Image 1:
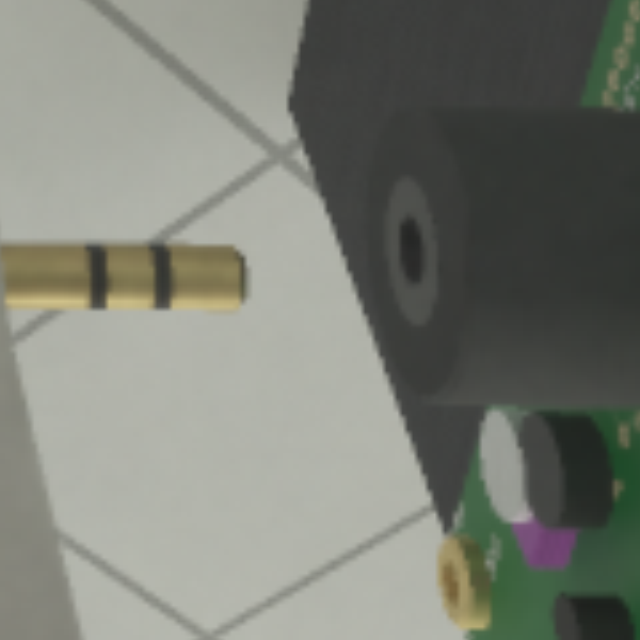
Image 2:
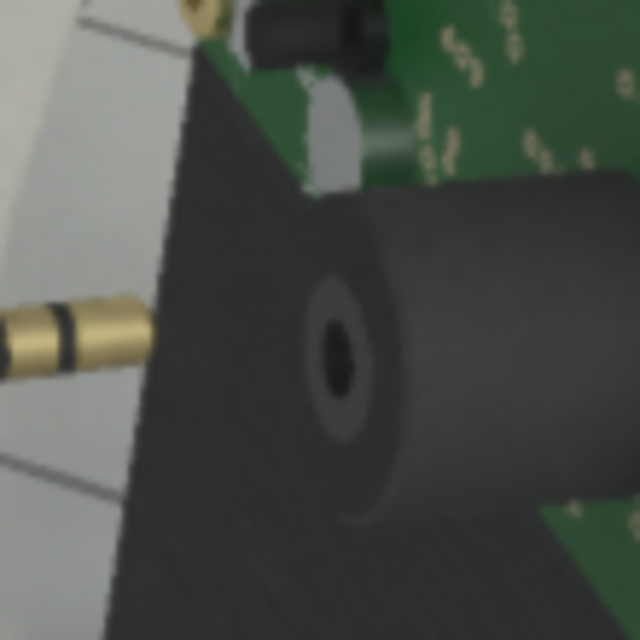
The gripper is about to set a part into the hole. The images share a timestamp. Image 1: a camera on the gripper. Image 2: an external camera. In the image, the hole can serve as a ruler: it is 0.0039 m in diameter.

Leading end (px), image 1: [242, 277]
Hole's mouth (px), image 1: [412, 250]
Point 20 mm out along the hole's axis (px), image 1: [59, 243]
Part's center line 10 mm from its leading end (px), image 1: [61, 275]
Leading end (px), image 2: [146, 328]
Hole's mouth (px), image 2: [338, 359]
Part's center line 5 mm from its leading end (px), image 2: [49, 340]
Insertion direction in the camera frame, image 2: [0.95, -0.09, 0.29]
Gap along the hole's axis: 10.2 mm
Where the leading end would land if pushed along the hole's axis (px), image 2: [343, 310]
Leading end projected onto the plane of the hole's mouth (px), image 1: [427, 281]
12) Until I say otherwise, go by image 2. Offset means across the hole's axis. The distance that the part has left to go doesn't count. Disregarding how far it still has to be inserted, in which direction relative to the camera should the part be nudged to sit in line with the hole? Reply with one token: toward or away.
away
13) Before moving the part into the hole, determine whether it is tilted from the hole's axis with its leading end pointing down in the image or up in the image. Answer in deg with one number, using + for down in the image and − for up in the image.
-2
